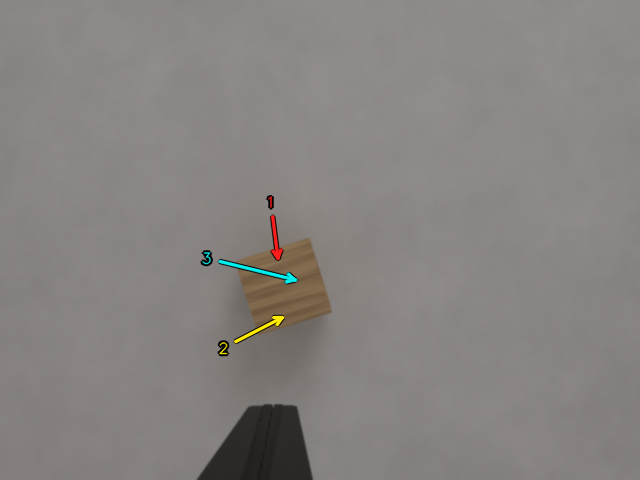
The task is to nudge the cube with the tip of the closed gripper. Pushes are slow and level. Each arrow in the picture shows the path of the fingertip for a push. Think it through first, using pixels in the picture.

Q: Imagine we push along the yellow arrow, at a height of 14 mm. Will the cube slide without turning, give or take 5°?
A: Center of mass: (285, 283)
Path: (235, 341) to (282, 317)
Looking along the push, its line passes 18 mm right of the center of mass.
Pushing on the right turns it counterclockwise.
Answer: No
